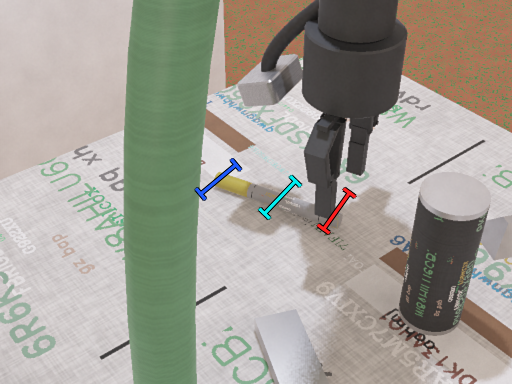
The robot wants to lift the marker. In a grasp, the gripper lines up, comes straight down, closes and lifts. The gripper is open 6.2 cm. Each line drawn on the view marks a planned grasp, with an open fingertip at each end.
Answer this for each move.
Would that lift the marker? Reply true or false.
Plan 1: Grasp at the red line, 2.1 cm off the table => false
